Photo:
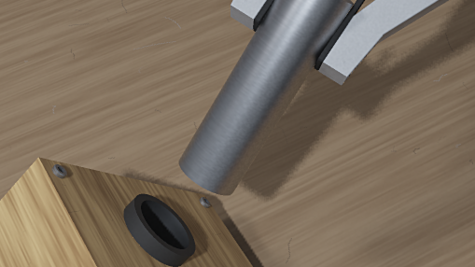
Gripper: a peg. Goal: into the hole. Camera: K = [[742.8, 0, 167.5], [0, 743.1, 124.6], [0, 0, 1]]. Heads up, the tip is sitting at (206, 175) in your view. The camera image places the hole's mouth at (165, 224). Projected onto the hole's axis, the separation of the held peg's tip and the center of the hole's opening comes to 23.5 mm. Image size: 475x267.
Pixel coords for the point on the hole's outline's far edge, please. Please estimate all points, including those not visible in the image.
(174, 215)
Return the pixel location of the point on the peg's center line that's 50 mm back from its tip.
(290, 38)
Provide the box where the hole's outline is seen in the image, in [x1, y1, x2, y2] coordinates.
[140, 200, 189, 249]
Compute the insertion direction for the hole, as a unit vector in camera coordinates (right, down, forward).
[-0.65, 0.69, 0.32]
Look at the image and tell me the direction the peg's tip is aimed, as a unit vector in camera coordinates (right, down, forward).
[-0.47, 0.81, 0.34]
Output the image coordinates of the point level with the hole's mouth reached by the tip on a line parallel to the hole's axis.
(157, 224)
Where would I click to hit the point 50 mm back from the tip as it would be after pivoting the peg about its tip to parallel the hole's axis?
(321, 60)
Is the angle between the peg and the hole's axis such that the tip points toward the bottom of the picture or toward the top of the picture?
down
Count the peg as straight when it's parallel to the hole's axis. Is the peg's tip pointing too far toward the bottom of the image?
Yes
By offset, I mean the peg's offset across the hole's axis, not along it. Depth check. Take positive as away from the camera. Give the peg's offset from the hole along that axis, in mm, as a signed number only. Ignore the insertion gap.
-4.5
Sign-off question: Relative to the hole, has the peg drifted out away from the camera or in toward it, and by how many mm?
In toward the camera, 4.5 mm
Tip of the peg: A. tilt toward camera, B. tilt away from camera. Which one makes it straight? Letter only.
A
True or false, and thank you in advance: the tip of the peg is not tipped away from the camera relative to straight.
False
